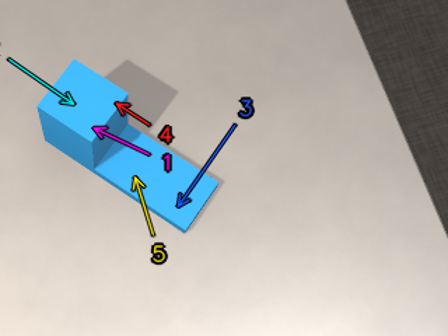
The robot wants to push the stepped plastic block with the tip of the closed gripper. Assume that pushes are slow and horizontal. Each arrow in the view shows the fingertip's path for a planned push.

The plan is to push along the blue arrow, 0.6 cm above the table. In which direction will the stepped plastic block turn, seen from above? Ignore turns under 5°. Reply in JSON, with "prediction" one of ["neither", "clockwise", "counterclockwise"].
{"prediction": "clockwise"}
